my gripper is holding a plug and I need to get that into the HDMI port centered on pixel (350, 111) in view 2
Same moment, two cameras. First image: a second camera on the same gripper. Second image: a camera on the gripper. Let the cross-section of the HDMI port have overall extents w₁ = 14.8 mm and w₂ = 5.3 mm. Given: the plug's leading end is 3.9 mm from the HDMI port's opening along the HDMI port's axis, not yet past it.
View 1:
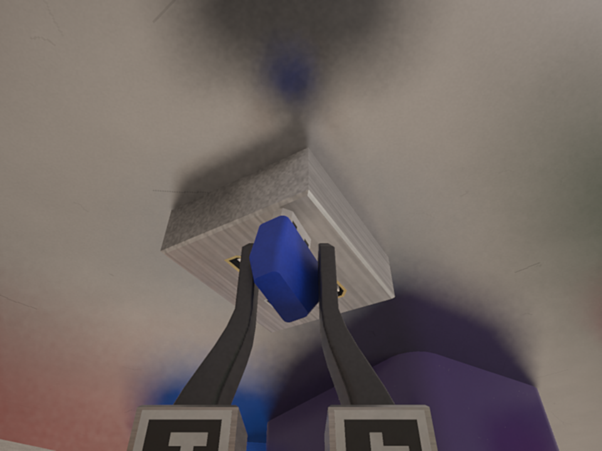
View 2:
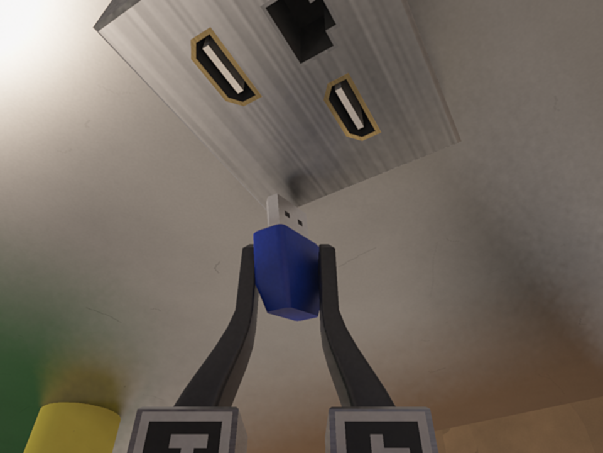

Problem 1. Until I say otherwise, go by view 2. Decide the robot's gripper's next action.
Swing the plug's tail end 4° left and 17° towards the camera, pivoting on its leading end. Shift the plug 16 mm right and 24 mm towards the camera. Then slide it straight in.
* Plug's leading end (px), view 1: (294, 228)
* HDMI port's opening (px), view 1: (249, 269)
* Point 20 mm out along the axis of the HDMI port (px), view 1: (243, 327)
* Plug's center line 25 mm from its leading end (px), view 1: (282, 290)
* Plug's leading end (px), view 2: (284, 205)
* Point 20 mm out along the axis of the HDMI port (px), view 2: (358, 175)
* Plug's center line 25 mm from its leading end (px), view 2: (292, 304)
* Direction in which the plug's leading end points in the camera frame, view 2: [-0.09, -0.90, 0.42]
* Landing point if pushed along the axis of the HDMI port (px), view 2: (285, 194)
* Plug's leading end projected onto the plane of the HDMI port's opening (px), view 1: (294, 217)
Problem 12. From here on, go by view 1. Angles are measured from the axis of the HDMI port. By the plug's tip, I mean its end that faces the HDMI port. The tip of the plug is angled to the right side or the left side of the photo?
It is angled to the right side.
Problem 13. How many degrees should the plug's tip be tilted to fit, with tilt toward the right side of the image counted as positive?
-7°
